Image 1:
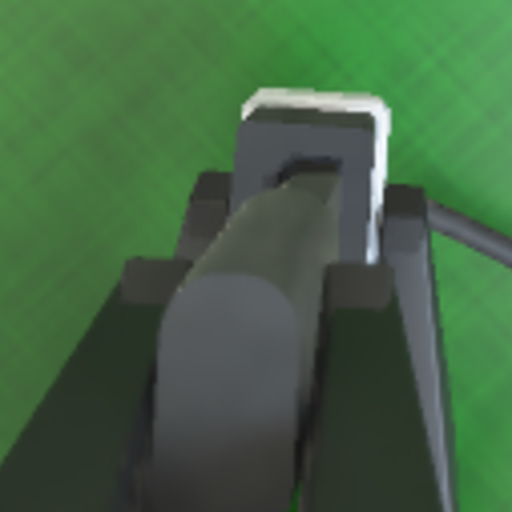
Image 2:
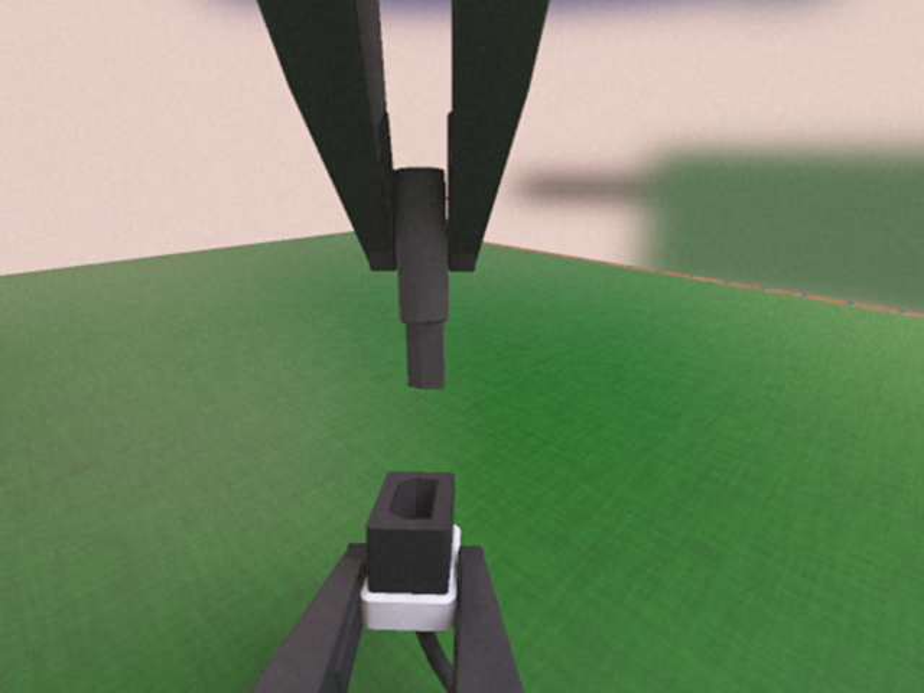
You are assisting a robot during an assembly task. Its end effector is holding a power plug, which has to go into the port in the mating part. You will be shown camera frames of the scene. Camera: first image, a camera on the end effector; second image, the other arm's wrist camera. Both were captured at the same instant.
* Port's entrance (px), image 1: (296, 232)
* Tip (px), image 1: (301, 255)
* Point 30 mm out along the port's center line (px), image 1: (269, 296)
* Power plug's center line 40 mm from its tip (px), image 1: (239, 382)
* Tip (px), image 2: (427, 379)
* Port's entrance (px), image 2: (414, 497)
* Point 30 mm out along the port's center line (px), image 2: (413, 375)
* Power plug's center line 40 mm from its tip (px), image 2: (421, 203)
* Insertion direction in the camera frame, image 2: [-0.01, 0.98, 0.19]
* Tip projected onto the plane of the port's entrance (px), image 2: (428, 489)
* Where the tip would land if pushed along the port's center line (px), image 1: (321, 202)
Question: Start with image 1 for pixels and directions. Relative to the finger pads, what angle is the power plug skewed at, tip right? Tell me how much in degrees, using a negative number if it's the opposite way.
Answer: 1
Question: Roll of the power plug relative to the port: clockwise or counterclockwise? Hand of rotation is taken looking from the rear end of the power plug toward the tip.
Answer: Counterclockwise
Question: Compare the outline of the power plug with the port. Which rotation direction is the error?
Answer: Counterclockwise
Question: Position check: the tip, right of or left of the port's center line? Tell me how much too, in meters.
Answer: Right, 0.003 m
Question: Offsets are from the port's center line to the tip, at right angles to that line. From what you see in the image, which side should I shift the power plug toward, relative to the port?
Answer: The left
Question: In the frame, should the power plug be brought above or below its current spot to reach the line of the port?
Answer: Below
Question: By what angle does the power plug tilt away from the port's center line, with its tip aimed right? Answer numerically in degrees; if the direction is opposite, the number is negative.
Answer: 2
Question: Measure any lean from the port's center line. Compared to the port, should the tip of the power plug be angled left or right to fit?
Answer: Left.
